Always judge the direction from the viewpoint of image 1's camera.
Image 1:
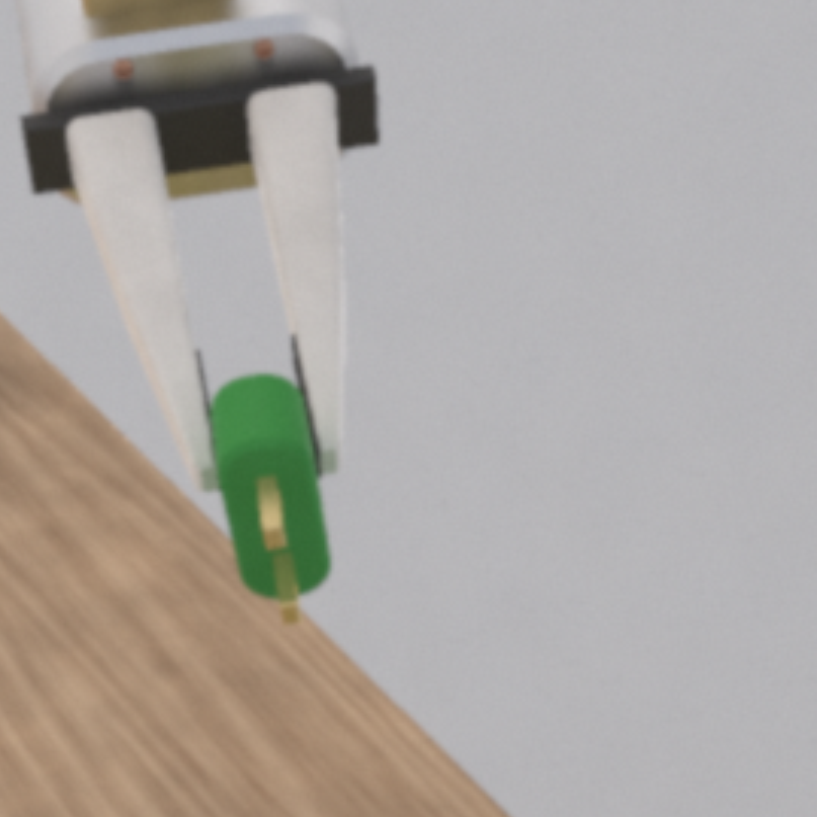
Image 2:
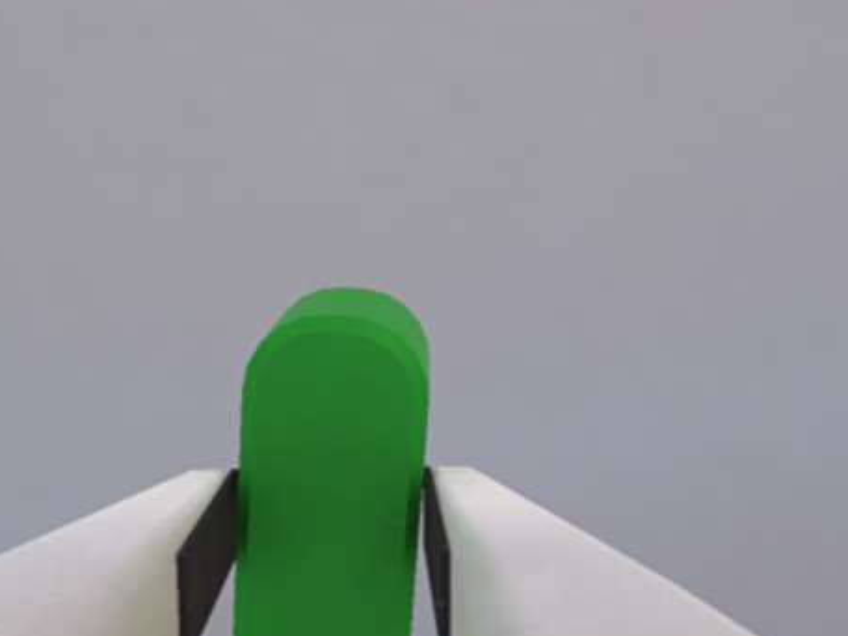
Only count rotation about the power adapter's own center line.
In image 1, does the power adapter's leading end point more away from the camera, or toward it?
Toward
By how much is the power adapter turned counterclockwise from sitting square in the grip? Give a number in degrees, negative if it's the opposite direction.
+4
